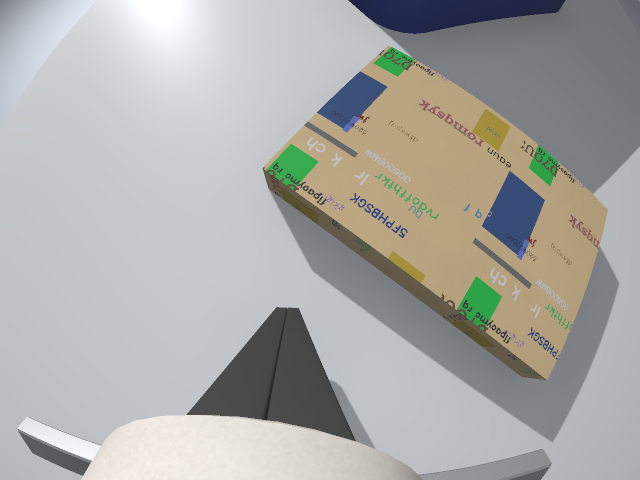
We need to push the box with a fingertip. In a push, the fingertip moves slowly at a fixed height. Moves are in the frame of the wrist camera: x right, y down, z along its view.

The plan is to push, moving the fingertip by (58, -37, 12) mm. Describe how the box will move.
It slides along with almost no turn.

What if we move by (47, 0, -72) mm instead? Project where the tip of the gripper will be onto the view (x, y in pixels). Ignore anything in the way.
(494, 407)
